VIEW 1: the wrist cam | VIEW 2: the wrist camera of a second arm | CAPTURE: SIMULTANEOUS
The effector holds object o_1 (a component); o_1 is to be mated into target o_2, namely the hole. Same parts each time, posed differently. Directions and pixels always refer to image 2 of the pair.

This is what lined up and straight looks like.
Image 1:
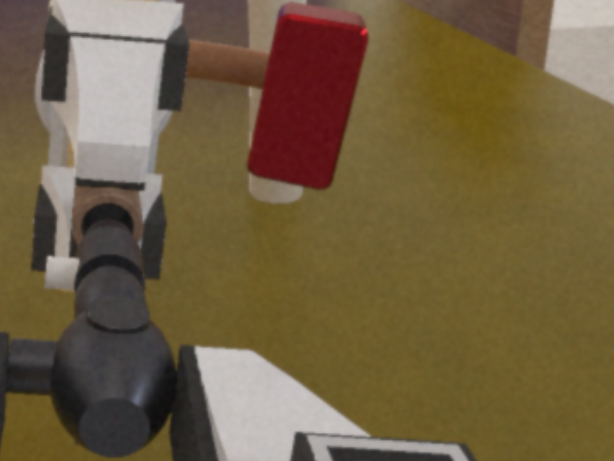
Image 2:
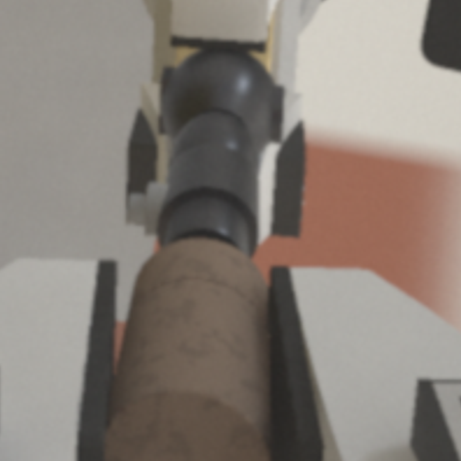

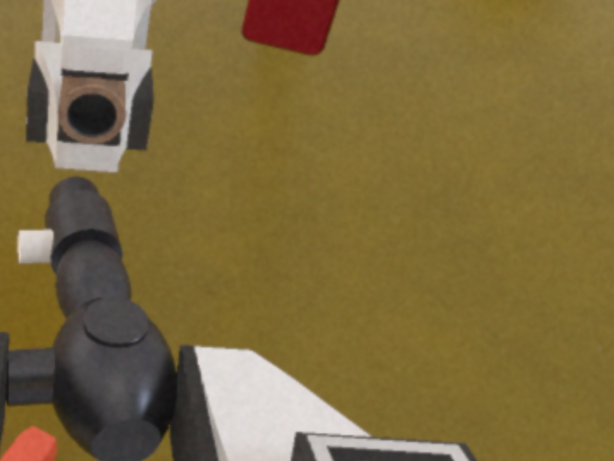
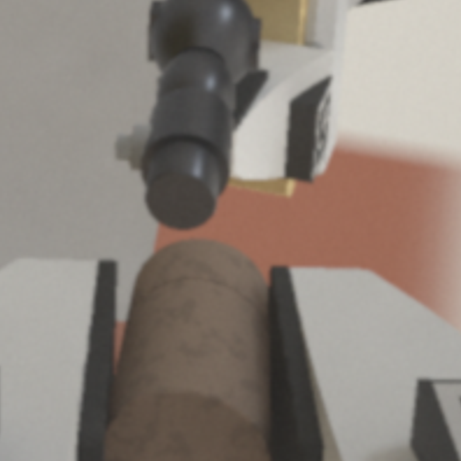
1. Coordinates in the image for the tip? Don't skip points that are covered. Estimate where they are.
(180, 202)

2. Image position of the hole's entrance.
(201, 298)

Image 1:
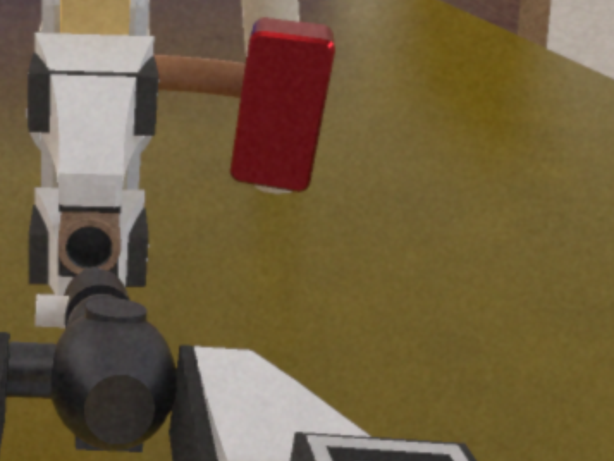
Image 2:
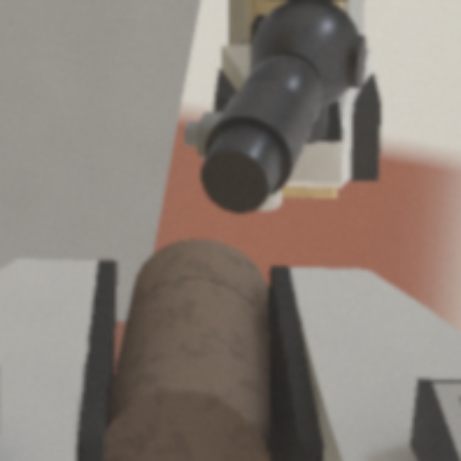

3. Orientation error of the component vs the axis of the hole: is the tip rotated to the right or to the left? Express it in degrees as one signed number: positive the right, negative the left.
-14

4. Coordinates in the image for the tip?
(234, 182)

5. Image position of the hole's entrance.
(201, 298)

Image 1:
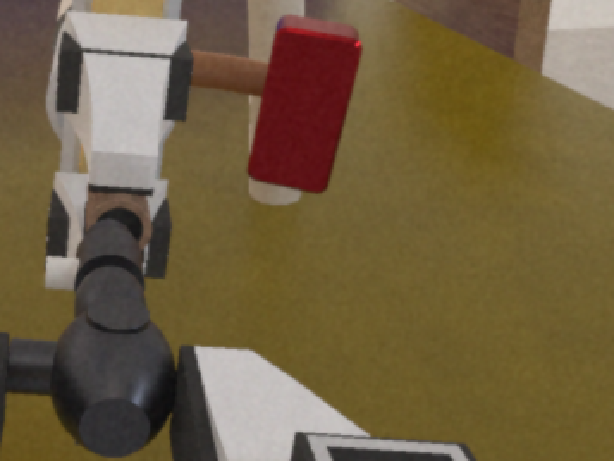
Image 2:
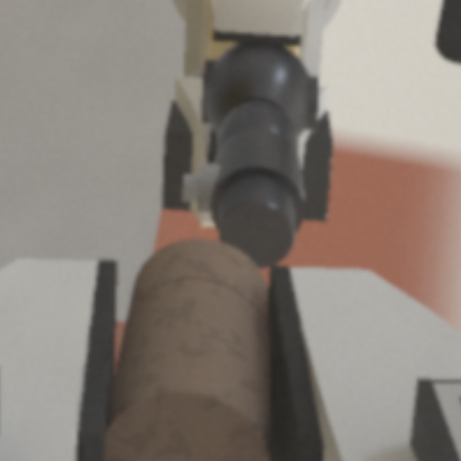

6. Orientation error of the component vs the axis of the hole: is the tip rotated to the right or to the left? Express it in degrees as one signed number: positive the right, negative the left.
0

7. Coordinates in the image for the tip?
(256, 236)

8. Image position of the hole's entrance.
(201, 298)

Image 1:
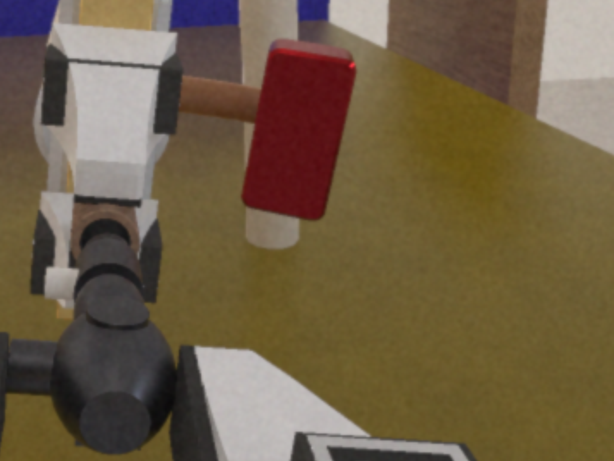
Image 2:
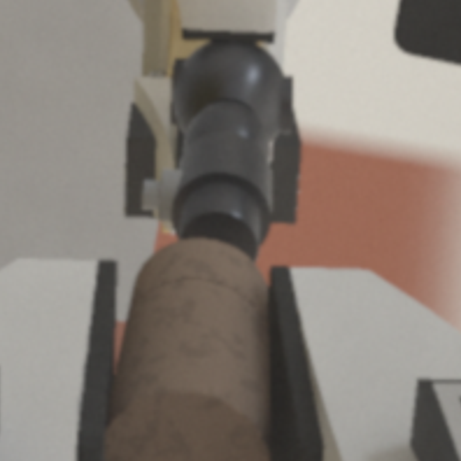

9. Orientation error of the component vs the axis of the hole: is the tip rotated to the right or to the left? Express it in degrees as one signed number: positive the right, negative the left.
0

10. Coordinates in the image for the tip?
(218, 247)

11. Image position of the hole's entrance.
(201, 298)
